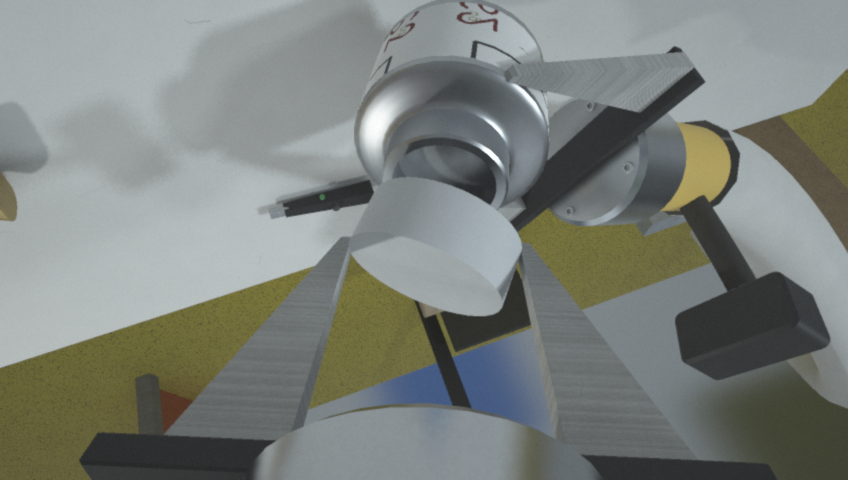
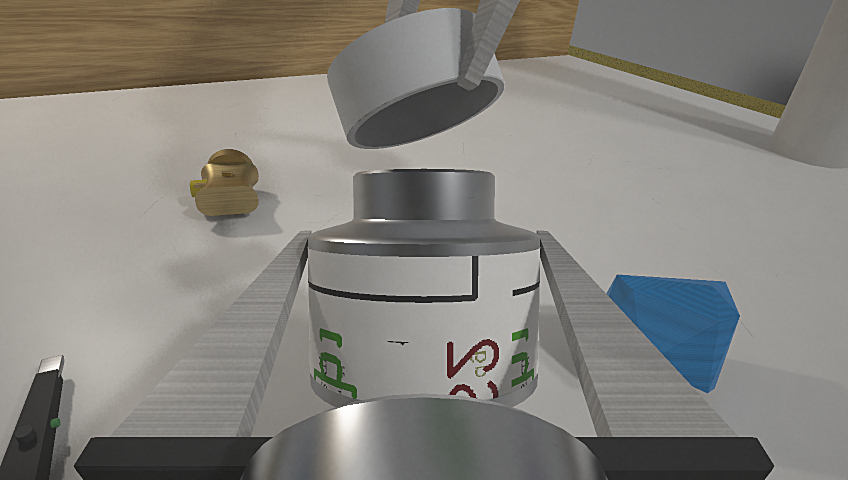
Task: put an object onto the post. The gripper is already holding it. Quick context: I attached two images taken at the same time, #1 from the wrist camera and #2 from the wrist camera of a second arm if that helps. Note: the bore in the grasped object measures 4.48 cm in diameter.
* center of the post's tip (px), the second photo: (423, 174)
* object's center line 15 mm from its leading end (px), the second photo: (410, 70)
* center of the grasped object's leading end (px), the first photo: (445, 226)
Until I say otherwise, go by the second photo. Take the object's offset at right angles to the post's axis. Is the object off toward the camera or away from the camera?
toward the camera
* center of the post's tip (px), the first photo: (443, 186)
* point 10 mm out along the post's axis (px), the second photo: (423, 140)
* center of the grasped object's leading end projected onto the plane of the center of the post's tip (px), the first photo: (450, 188)
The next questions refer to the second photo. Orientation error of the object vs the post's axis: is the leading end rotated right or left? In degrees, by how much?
right, 19 degrees
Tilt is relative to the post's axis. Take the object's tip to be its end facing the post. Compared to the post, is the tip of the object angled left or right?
Right.
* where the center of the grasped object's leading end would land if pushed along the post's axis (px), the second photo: (426, 173)
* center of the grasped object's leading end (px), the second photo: (426, 116)
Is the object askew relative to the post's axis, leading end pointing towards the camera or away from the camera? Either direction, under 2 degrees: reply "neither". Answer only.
towards
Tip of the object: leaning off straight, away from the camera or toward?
Toward
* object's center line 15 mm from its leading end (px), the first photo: (427, 267)
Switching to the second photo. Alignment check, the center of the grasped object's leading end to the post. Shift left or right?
left
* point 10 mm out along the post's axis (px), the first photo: (440, 208)
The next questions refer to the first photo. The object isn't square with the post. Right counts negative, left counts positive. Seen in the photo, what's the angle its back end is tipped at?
14°
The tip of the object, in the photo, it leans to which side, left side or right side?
right
